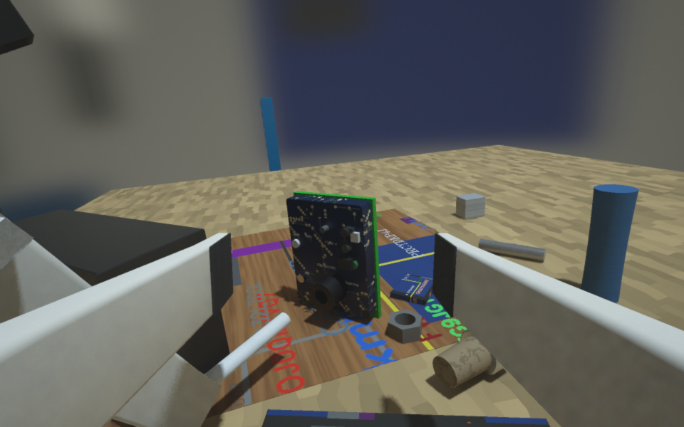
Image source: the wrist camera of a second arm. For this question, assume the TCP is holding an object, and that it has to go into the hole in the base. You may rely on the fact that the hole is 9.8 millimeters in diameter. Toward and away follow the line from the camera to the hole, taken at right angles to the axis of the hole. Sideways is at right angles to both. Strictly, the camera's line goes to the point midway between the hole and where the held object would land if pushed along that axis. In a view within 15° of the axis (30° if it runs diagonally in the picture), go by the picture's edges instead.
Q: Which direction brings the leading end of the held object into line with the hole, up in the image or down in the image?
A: Down
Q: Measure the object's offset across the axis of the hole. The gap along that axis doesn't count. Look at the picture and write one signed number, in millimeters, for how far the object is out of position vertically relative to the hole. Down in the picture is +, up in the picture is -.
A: -3.2 mm
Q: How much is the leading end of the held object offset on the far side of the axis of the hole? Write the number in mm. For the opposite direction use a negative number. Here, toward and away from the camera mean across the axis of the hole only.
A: -2.5
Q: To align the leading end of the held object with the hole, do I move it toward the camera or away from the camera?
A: Away
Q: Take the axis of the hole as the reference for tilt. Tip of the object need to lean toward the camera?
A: No
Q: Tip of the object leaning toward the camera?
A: Yes
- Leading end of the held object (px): [285, 318]
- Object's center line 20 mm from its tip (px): [259, 339]
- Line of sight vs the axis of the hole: 47.7°
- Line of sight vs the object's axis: 56.4°
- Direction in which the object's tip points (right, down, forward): [0.57, -0.33, 0.75]
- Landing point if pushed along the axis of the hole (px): [320, 291]
